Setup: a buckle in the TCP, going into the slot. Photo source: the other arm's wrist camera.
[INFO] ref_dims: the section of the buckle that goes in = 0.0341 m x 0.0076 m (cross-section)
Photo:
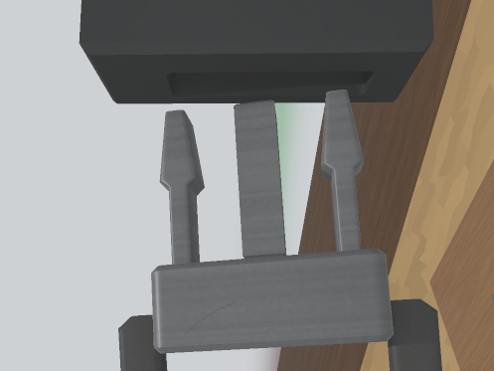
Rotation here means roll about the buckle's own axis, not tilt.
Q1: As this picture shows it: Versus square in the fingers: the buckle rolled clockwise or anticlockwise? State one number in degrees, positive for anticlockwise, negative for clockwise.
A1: 0
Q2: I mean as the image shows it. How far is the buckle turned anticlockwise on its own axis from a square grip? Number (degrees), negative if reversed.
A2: 0
